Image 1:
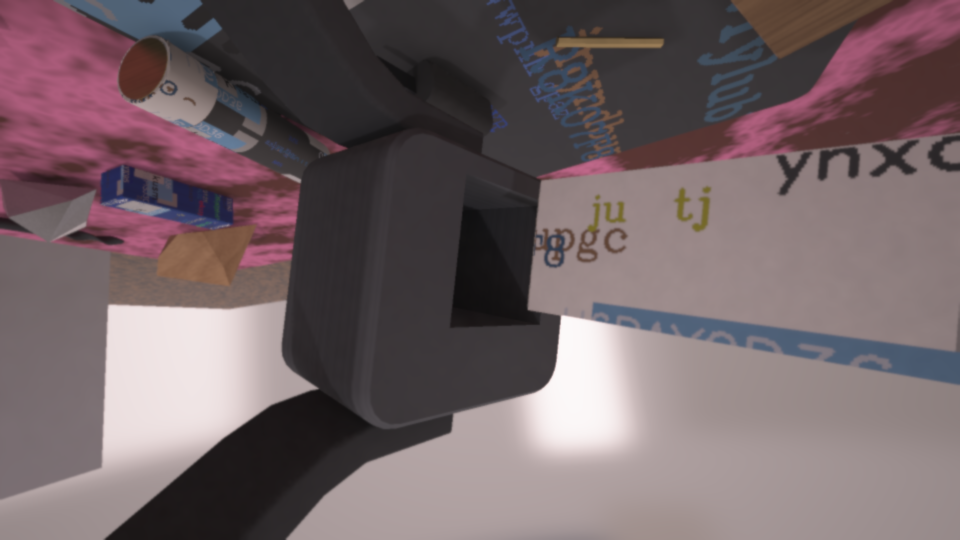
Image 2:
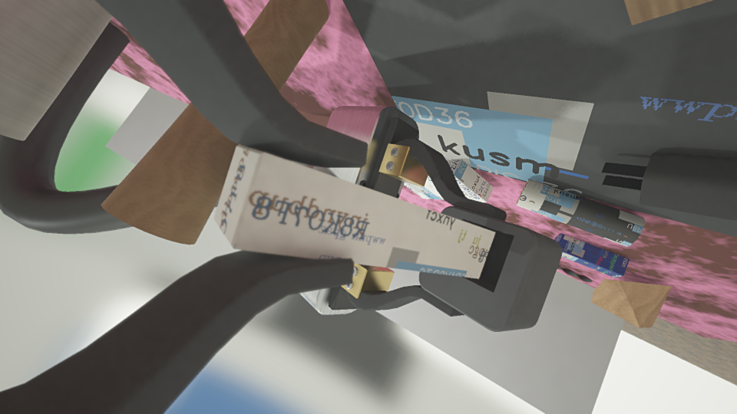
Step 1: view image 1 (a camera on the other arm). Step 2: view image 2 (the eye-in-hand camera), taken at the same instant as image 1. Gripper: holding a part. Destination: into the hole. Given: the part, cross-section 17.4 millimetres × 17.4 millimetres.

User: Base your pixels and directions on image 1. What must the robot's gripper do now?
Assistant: It's lined up and straight, so slide it straight in.

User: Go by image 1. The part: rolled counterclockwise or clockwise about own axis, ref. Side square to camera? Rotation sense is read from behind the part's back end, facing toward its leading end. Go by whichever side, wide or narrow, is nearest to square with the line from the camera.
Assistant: Clockwise

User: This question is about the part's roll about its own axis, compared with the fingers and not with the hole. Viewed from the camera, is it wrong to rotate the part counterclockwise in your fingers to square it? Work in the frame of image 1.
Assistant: No
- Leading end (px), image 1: (565, 252)
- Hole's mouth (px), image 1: (507, 258)
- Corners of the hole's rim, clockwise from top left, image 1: (466, 173), (552, 205), (539, 324), (449, 327)
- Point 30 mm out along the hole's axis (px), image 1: (711, 270)
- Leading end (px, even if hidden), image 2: (466, 247)
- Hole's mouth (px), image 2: (477, 253)
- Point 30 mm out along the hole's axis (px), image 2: (431, 242)
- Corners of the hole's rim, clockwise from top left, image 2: (462, 218), (514, 235), (493, 292), (445, 268)
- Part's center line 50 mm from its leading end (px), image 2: (368, 223)
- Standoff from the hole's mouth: 10 mm
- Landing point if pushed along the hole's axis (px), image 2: (480, 250)
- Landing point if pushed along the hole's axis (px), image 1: (512, 250)

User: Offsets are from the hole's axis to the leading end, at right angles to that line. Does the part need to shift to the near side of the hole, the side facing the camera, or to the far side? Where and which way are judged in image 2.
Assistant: far

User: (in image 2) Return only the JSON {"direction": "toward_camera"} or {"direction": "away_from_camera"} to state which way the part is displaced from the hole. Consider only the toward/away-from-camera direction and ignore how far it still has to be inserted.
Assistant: {"direction": "toward_camera"}
